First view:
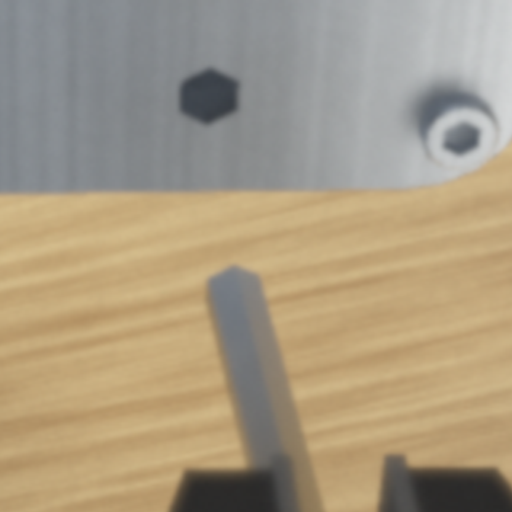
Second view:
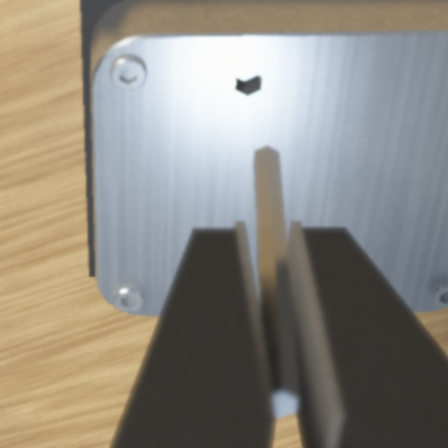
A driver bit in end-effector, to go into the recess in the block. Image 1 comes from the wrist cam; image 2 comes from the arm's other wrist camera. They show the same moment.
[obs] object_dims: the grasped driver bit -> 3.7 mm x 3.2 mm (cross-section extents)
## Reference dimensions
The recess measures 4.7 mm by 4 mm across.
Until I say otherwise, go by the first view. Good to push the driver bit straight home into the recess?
No. Tilt the driver bit's rear end 4° left and 7° toward the camera, pivoting on its leading end. Move the driver bit 1.7 mm toward the camera. Then guide it straight in.
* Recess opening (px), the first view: x=209, y=96
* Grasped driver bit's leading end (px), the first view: x=231, y=285
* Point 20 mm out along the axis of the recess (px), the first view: x=233, y=264
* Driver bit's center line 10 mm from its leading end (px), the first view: x=261, y=398
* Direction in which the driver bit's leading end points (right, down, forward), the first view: [-0.11, -0.69, 0.72]
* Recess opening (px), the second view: x=248, y=83
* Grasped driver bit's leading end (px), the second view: x=266, y=156
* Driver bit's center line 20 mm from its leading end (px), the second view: x=271, y=247
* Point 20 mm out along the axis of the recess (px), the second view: x=265, y=168
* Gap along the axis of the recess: 19.7 mm
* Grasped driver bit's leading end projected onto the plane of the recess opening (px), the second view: x=249, y=73
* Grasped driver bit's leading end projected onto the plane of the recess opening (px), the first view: x=207, y=118
